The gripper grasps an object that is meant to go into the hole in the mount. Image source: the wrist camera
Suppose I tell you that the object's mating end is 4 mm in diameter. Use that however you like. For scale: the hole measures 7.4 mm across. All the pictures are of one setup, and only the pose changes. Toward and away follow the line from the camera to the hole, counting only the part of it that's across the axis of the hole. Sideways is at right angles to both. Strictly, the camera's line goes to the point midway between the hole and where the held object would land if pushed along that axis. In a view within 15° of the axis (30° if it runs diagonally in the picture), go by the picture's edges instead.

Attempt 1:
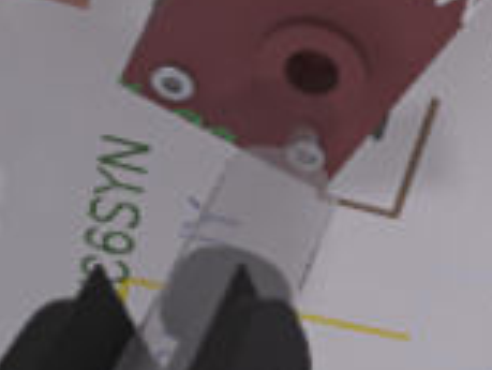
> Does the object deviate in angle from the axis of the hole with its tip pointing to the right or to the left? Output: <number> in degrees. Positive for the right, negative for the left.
+7
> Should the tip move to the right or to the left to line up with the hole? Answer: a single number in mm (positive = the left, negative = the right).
+1.1
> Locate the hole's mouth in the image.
(312, 73)

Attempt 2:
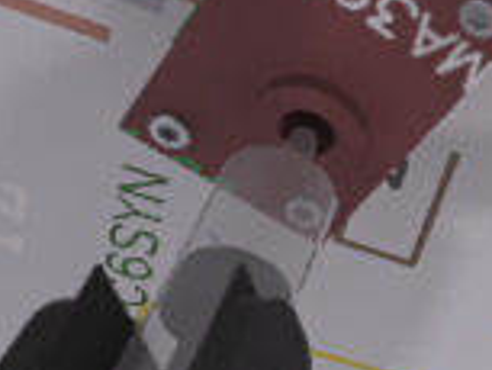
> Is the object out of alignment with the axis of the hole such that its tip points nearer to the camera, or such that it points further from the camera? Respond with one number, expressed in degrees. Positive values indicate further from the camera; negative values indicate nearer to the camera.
0
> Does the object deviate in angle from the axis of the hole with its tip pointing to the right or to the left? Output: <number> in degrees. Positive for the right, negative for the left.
0
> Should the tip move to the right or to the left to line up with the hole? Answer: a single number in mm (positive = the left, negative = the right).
0.0
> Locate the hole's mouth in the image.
(307, 133)

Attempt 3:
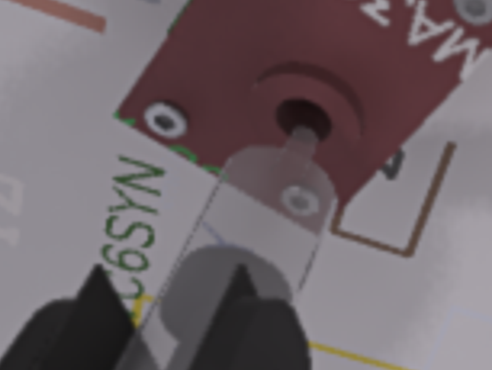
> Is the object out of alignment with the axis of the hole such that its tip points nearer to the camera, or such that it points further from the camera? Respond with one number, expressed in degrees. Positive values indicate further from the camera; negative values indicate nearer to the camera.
0
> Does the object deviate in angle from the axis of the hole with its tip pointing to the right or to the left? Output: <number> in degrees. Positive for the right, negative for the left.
0
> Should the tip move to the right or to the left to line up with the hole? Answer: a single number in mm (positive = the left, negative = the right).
+1.0
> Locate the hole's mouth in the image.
(303, 120)

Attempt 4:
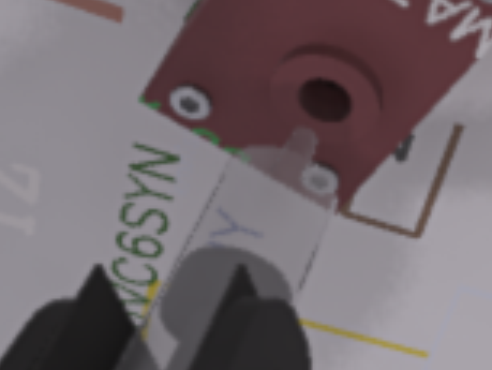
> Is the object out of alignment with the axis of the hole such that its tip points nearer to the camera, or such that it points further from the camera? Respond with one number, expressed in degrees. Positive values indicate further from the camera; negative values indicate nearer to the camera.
-1
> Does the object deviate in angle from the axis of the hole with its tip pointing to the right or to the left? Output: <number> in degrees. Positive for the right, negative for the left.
+2
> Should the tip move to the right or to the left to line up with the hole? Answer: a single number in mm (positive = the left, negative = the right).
-0.6
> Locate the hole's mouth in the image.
(325, 100)

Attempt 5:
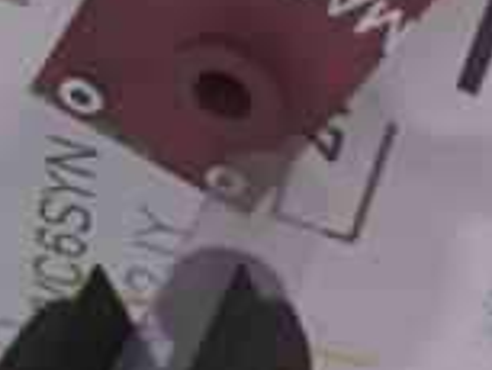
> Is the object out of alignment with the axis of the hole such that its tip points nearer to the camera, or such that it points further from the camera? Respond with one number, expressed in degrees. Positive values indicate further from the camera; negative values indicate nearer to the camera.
+3
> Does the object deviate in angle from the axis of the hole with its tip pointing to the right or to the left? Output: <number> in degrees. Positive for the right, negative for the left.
0
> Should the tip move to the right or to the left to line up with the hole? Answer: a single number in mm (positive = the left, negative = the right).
+10.5
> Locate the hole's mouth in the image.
(223, 95)

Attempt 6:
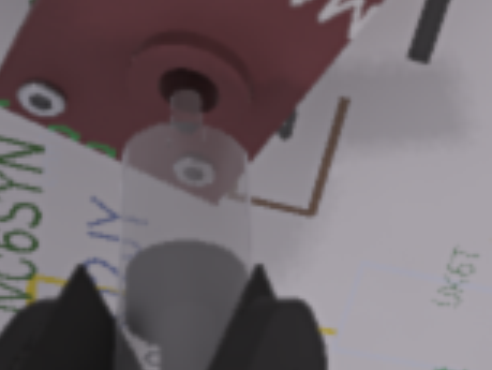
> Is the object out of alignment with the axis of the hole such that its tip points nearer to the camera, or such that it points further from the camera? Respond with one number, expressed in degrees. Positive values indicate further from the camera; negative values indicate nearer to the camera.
0
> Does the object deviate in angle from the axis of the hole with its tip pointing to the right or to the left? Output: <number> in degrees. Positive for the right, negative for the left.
-11
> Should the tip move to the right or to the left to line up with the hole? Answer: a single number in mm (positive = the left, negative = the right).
0.0
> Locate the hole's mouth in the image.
(189, 91)

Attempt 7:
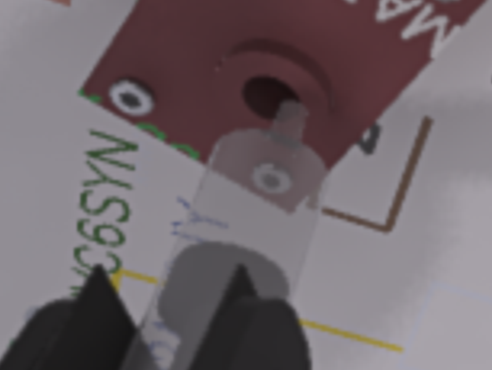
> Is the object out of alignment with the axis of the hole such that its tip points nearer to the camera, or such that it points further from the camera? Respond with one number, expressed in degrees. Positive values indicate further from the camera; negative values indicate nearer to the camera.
-3
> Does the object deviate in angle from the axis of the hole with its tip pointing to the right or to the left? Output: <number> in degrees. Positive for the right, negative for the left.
-3
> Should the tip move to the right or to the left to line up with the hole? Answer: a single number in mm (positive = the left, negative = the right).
+3.0
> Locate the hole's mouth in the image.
(271, 99)

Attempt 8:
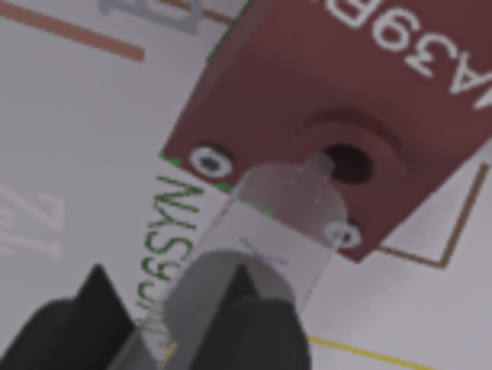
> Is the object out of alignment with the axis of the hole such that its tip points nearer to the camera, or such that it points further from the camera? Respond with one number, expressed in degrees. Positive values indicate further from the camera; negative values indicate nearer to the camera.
+8
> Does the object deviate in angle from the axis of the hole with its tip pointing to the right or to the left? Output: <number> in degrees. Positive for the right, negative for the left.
+6
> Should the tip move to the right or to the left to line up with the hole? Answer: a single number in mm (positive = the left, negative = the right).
-3.2
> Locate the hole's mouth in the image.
(347, 164)
